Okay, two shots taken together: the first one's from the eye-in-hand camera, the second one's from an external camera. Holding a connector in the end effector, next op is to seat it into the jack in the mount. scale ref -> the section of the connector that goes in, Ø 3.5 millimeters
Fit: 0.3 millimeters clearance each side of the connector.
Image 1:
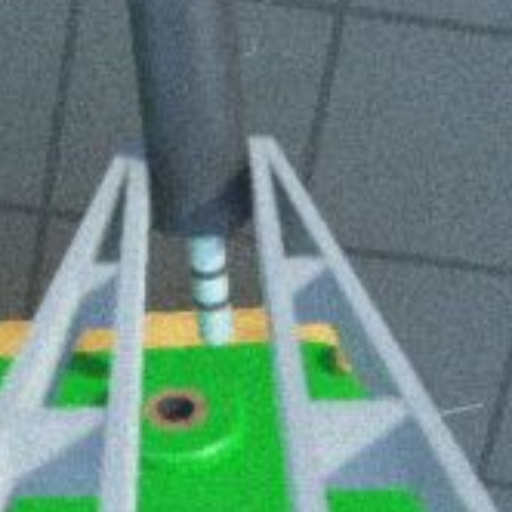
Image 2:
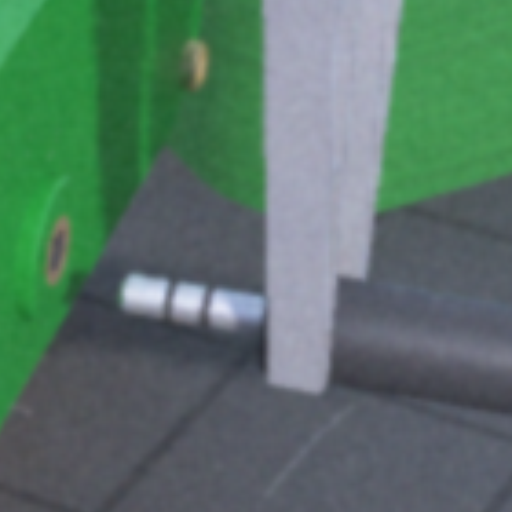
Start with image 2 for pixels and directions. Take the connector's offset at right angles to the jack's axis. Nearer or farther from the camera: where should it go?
farther
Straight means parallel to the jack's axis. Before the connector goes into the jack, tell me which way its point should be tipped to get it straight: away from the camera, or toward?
Away
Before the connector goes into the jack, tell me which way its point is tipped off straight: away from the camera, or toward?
Toward
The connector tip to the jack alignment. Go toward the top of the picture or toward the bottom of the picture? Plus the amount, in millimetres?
up, 2.6 mm
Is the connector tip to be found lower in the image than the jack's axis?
yes
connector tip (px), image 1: (216, 339)
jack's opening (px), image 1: (175, 408)
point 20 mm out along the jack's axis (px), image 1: (166, 233)
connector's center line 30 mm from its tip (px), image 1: (187, 60)
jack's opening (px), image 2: (57, 250)
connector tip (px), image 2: (122, 292)
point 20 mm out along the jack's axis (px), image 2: (262, 290)
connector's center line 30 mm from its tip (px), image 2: (441, 348)
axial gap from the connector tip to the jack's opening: 7.8 mm
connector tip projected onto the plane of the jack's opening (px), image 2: (42, 276)
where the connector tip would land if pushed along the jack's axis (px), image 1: (218, 406)
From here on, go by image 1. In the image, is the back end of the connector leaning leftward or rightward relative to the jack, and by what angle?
Leftward, 3°
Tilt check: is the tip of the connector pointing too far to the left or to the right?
right
